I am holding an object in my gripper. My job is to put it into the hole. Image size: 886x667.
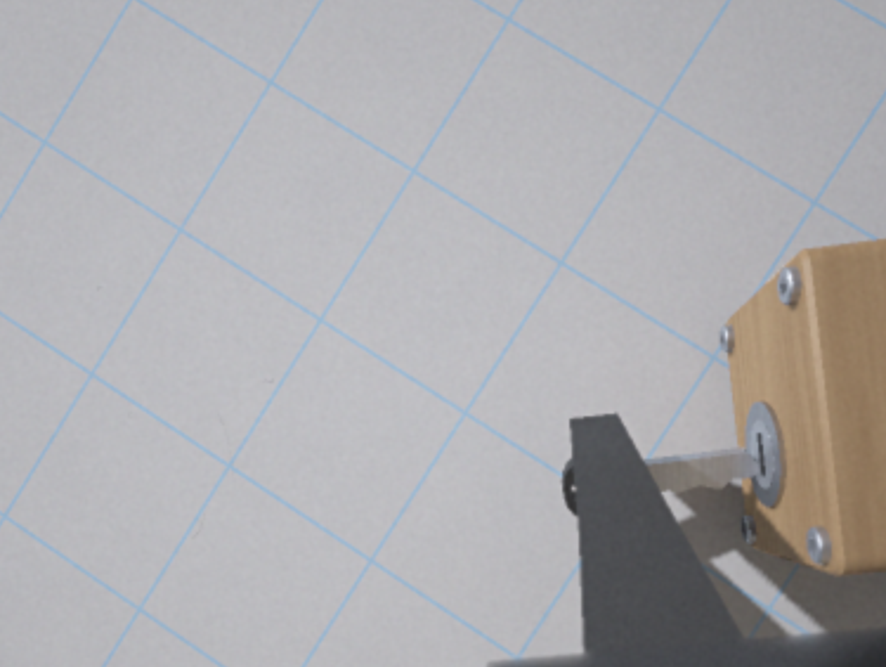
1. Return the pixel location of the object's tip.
(756, 466)

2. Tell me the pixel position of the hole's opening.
(761, 454)

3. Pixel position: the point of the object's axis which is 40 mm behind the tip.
(577, 487)

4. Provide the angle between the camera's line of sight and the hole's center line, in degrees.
73 degrees

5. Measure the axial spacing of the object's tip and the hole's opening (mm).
0.2 mm

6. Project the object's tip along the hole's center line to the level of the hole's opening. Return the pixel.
(757, 466)

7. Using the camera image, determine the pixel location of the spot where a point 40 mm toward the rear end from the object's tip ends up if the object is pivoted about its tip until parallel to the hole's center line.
(577, 485)

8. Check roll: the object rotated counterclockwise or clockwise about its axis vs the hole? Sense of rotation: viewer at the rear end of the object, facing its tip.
clockwise

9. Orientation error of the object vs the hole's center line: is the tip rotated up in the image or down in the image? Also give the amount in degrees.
up, 1 degree

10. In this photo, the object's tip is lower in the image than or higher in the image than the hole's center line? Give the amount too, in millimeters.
lower, 2.4 mm

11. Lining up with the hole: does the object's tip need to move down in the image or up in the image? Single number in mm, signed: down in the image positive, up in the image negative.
-2.4
